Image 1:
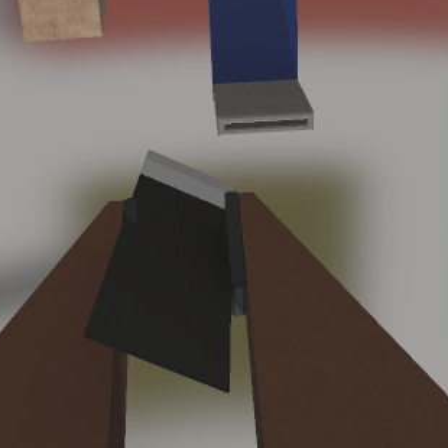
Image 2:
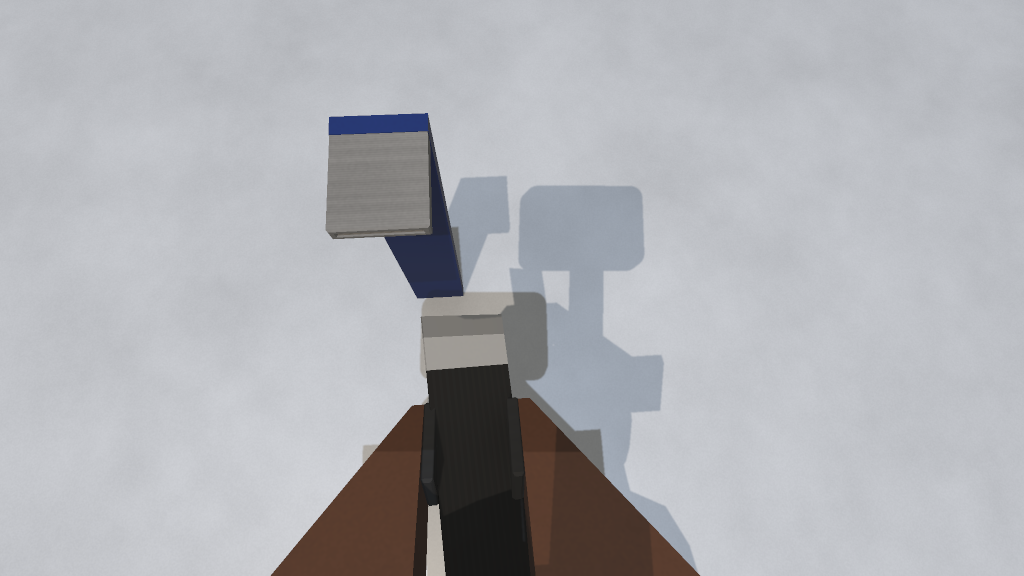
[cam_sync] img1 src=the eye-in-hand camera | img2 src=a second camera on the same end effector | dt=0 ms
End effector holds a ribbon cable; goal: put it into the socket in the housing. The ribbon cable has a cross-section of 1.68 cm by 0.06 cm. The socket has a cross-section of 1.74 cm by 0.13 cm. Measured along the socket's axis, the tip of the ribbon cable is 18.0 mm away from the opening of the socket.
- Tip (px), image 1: [190, 168]
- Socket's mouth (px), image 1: [266, 124]
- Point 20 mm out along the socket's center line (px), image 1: [278, 167]
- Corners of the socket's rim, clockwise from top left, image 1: [224, 124], [307, 119], [307, 124], [224, 129]
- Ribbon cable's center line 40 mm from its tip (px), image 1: [166, 307]
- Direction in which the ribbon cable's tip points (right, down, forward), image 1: [0.01, -0.25, 0.97]
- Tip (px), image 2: [462, 315]
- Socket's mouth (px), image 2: [380, 233]
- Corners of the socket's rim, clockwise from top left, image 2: [335, 234], [423, 230], [424, 232], [337, 236]
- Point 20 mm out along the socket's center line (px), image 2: [379, 330]
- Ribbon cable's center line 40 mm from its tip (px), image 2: [488, 538]
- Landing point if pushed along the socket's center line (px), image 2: [459, 229]
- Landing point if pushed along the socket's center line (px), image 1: [190, 129]
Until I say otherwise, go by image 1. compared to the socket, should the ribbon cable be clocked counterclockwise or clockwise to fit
counterclockwise
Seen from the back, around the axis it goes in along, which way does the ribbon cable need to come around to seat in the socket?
Counterclockwise
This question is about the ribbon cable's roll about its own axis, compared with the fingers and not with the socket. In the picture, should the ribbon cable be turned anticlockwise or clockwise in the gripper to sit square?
anticlockwise
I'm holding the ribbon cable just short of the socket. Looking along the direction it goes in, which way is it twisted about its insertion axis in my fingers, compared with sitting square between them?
Clockwise
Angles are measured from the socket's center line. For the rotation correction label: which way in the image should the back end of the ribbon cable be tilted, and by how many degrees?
Right, 4°
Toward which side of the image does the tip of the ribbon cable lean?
Right
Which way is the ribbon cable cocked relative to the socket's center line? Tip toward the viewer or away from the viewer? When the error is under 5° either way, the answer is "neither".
neither
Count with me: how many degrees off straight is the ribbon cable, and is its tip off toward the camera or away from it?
3 degrees, away from the camera.
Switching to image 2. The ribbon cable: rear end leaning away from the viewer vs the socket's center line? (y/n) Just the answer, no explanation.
Yes
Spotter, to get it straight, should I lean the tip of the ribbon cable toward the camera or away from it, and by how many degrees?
Away from the camera, 2°
